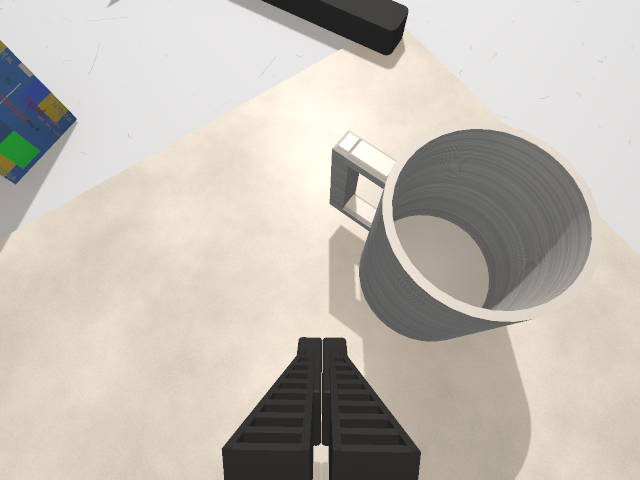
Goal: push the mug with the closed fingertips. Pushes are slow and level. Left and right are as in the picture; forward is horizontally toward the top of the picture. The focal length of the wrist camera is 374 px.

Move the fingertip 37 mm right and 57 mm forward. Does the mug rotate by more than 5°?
Yes.
